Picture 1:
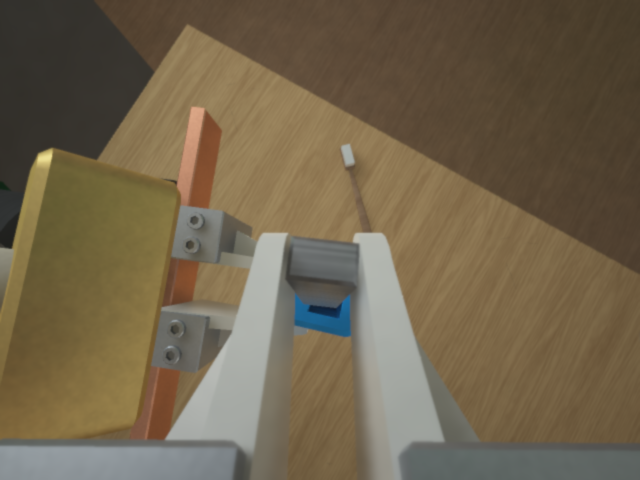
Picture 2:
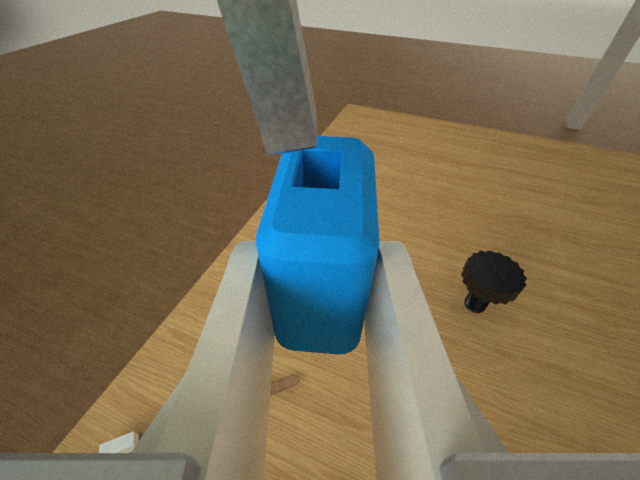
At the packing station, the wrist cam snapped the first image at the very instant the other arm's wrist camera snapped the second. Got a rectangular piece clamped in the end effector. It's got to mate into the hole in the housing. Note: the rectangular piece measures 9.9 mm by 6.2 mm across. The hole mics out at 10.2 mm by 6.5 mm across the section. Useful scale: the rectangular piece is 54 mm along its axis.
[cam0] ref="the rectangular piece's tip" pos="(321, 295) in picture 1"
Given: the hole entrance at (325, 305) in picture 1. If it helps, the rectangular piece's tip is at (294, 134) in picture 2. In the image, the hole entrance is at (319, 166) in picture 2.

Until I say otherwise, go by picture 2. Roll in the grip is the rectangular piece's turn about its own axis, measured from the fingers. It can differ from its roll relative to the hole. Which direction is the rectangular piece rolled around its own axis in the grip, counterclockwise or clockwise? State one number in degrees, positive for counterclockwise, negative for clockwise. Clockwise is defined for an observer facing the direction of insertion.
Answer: -6

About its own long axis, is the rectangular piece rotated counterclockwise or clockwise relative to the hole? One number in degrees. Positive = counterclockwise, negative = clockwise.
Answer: 6

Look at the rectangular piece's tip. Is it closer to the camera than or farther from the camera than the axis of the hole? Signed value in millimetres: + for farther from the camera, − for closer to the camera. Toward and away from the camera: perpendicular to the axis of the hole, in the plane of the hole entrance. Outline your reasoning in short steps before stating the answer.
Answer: Leading end at (294, 134), hole at (319, 166)
Gap along the axis ≈ 6.3 mm
Pushed straight in, it lands at (296, 174)
Its miss has a component of 6.9 px closer to the camera
Scale that way ≈ 3.77 px/mm
Offset = 6.9 / 3.77 = 1.8 mm
Answer: -1.8

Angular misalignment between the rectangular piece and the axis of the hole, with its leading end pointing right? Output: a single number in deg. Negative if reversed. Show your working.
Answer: Leading end at (294, 134)
10 mm back along its center line: (274, 51)
If it were straight, that would be at (289, 49)
The difference has a component of 15.3 px left
At about 9.06 px/mm, that's 15.3 / 9.06 = 1.7 mm
Its back end leans asin(1.7 / 10) = 10° that way, so its leading end points right
Answer: 10

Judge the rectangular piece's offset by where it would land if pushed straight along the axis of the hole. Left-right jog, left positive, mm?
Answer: -3.4 mm

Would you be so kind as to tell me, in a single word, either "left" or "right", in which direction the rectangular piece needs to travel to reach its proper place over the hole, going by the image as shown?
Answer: right

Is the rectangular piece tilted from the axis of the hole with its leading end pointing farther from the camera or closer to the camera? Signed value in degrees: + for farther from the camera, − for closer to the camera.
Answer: 0
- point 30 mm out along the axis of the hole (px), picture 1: (327, 319)
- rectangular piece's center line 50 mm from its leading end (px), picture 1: (323, 265)
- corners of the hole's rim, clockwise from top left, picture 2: (301, 148), (341, 150), (339, 188), (292, 185)
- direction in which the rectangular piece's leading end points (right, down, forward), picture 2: [0.17, 0.68, 0.72]
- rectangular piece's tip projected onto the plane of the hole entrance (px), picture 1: (321, 294)
